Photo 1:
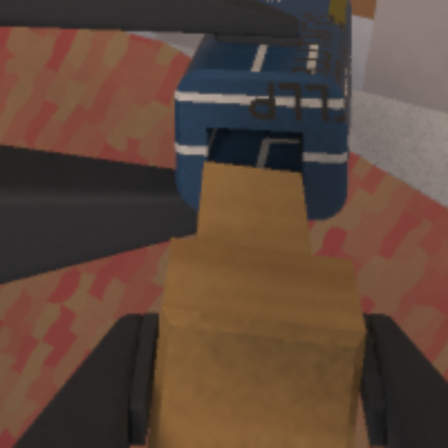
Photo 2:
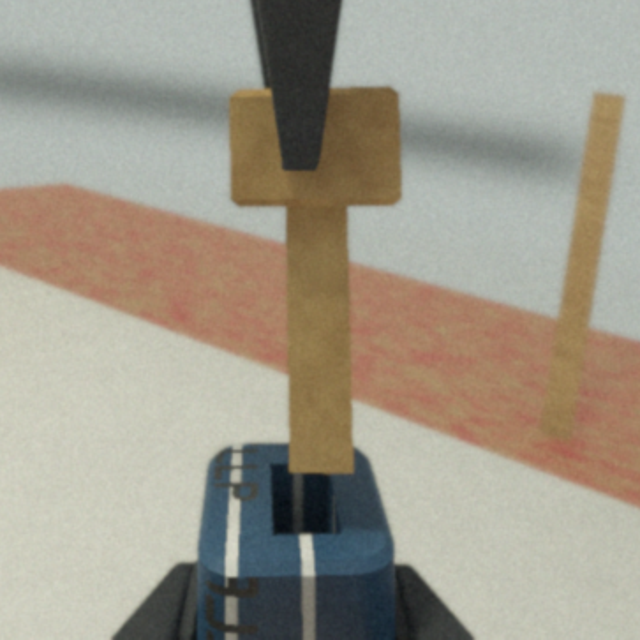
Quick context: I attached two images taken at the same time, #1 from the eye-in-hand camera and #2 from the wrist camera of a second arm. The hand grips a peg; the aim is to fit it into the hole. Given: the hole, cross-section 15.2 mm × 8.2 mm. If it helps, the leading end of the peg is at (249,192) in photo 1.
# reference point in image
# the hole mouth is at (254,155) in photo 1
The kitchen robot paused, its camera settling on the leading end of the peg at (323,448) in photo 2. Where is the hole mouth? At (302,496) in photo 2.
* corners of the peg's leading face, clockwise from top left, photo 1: (204,161), (301,173), (295,223), (198,211)
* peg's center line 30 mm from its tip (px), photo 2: (318,212)
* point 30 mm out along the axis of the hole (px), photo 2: (302,265)
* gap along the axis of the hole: 6.3 mm
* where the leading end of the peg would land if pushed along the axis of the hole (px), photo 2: (323,495)
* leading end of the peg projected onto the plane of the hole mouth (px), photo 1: (254,172)
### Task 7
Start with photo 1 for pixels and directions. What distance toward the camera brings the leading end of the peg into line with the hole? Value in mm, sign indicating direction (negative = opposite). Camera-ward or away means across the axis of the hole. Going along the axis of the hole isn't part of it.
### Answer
2.6
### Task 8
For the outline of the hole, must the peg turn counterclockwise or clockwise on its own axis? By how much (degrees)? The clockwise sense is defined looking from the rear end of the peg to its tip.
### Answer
counterclockwise, 7 degrees
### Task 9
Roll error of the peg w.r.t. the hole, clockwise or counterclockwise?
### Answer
clockwise
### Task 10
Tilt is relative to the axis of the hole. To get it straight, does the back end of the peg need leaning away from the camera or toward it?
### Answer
Away from the camera
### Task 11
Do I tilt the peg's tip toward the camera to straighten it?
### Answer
Yes.
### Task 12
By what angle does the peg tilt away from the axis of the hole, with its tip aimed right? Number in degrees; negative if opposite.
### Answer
-7
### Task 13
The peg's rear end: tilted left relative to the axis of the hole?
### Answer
no
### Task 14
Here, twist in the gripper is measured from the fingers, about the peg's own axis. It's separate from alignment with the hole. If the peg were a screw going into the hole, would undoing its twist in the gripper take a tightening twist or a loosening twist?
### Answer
It would take a loosening twist of 7 degrees.
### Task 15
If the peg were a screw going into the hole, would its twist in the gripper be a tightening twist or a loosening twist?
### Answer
It would be a tightening twist of 7 degrees.
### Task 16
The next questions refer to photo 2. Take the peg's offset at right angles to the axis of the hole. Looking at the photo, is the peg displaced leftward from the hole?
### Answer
No
